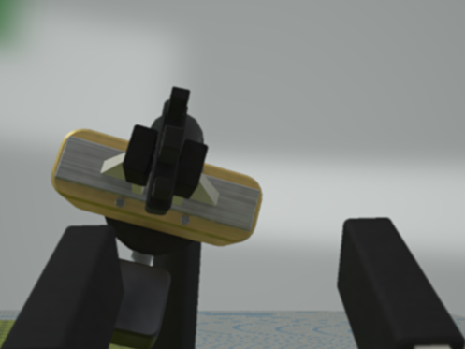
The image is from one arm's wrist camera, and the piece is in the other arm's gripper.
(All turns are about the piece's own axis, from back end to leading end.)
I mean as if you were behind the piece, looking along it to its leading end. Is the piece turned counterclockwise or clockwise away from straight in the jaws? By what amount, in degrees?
6 degrees clockwise

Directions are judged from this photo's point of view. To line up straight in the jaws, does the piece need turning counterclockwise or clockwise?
clockwise

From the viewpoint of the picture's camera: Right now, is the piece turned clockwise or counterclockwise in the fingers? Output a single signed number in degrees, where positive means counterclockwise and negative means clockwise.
+6

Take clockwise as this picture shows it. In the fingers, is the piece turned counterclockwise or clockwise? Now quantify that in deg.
6 degrees counterclockwise
